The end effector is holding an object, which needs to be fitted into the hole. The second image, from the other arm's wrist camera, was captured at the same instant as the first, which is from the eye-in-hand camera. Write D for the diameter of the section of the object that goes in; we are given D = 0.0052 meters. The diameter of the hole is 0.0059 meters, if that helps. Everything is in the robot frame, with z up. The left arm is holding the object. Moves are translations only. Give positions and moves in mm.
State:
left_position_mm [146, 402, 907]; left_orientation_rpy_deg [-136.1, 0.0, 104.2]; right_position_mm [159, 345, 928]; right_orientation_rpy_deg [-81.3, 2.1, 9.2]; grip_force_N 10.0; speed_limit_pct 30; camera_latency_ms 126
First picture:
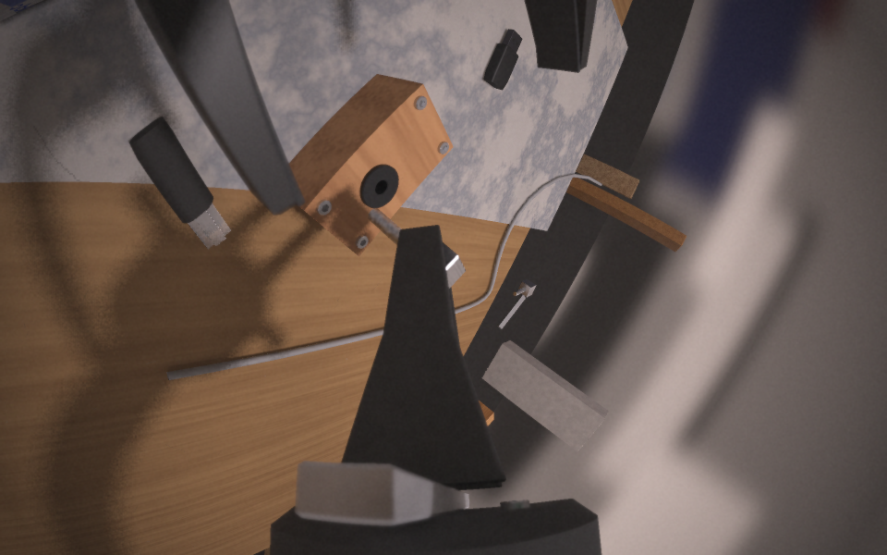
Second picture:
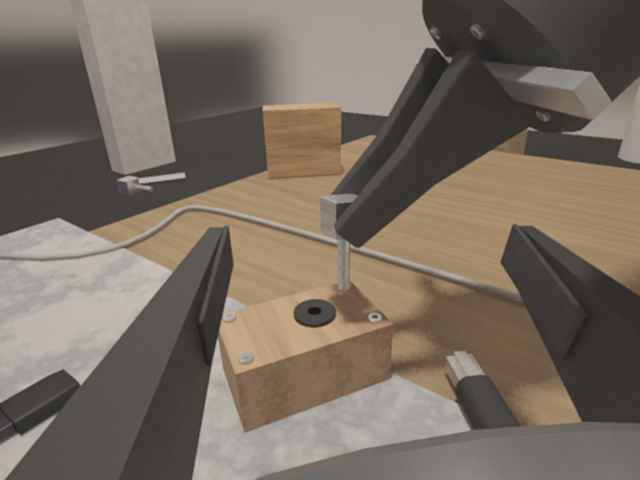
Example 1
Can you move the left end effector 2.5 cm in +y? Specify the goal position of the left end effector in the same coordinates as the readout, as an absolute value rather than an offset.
[146, 427, 907]
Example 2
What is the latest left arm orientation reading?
[-136.1, 0.0, 104.2]
